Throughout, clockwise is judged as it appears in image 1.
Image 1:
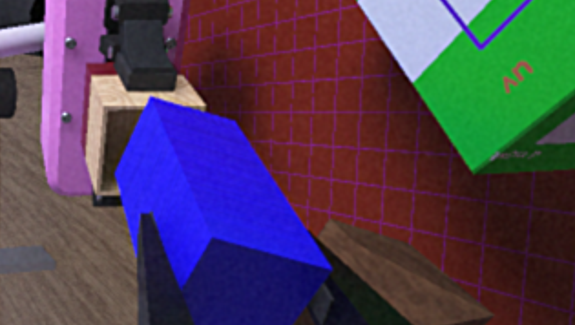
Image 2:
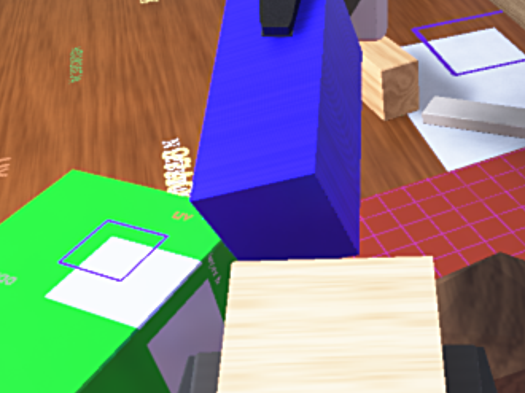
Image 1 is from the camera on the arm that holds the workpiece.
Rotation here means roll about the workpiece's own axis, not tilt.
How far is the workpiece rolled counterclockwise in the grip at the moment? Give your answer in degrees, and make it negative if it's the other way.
-17
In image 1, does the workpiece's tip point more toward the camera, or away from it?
Away
